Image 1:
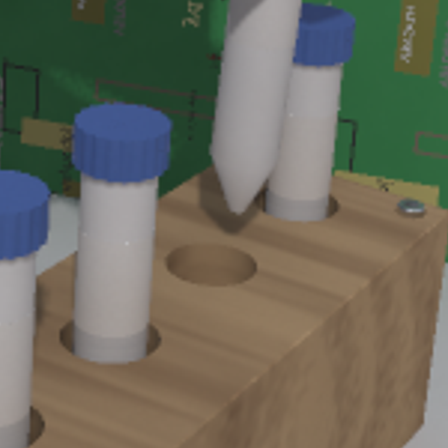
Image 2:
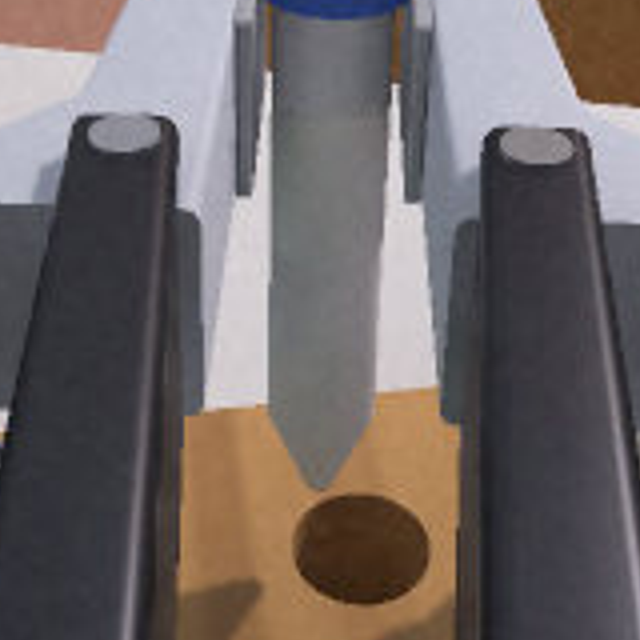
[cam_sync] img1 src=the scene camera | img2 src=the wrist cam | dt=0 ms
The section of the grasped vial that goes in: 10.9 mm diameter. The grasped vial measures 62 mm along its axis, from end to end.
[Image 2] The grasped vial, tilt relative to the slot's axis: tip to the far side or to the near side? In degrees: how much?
3 deg to the near side

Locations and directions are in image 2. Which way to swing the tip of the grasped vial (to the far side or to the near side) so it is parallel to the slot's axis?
Far side

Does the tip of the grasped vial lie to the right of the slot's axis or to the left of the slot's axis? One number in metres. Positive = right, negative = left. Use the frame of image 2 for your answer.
-0.0048
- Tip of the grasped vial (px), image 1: (237, 209)
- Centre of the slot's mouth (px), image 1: (211, 264)
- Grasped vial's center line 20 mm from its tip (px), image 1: (252, 97)
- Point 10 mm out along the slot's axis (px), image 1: (215, 208)
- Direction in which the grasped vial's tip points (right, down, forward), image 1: [-0.14, 0.91, 0.39]
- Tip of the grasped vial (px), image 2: (318, 482)
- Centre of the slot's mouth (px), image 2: (360, 546)
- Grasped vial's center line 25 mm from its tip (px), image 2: (325, 281)
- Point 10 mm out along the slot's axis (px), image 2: (364, 477)
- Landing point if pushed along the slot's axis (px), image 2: (316, 541)
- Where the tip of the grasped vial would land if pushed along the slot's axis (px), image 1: (233, 256)
